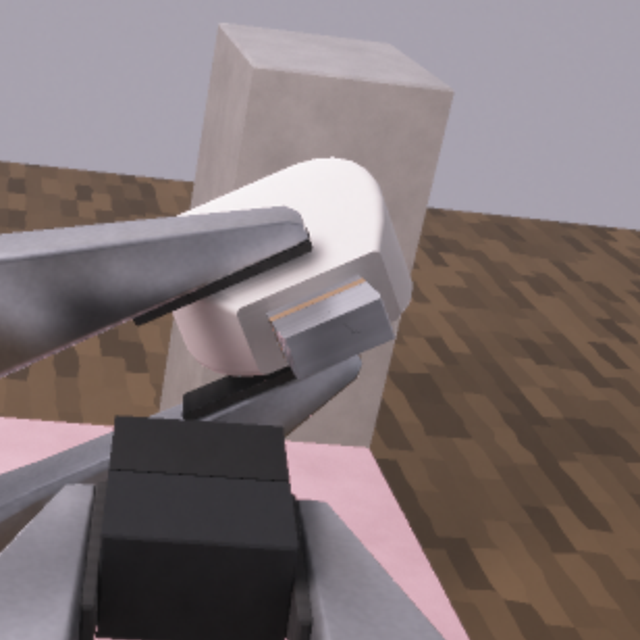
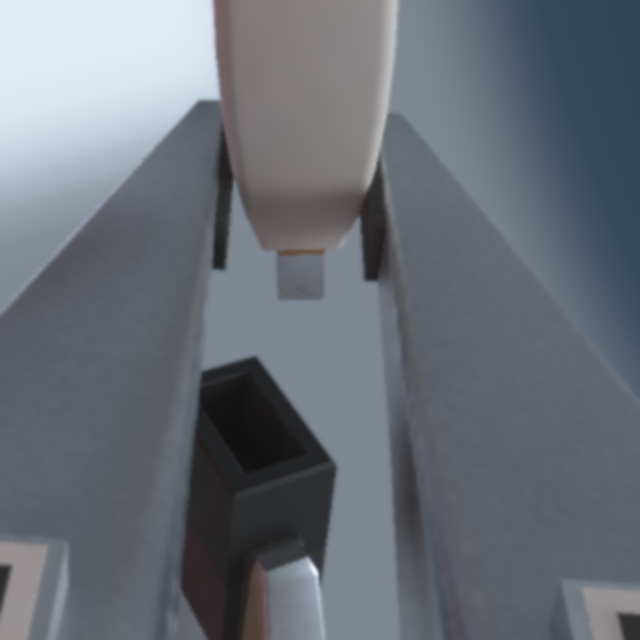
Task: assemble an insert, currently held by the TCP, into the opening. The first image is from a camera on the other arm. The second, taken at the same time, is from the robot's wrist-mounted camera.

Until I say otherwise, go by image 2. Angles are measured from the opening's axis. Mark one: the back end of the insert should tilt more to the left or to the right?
right
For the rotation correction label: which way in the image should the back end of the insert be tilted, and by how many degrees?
Right, 4°
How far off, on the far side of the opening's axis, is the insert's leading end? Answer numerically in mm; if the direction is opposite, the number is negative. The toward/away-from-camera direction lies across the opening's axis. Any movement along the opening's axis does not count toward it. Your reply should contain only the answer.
19
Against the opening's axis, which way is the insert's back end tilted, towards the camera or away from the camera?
towards
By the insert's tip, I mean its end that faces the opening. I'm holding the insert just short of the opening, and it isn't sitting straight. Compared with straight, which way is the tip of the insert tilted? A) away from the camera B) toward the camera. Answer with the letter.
A
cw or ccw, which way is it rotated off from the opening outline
cw
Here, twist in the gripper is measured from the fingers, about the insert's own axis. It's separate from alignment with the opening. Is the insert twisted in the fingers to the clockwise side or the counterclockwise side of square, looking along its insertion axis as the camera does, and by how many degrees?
the counterclockwise side, 3 degrees
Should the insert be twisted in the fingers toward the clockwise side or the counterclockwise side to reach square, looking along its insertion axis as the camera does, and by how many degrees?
the clockwise side, 3 degrees
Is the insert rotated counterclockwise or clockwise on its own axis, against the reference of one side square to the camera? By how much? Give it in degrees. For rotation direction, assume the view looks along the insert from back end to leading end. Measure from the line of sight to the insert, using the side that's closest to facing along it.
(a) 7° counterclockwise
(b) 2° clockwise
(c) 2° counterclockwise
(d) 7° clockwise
c
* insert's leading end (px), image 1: (339, 338)
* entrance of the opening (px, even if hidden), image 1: (194, 466)
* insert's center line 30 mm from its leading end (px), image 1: (288, 277)
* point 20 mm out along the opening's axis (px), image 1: (194, 386)
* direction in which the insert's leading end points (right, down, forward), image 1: [0.06, 0.36, -0.93]
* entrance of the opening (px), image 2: (245, 419)
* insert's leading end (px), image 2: (298, 264)
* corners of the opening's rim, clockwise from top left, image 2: (190, 388), (246, 372), (304, 453), (245, 472)
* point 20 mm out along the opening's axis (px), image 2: (259, 258)
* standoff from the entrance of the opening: 6 mm
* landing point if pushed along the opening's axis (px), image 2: (294, 305)
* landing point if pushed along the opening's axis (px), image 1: (345, 361)
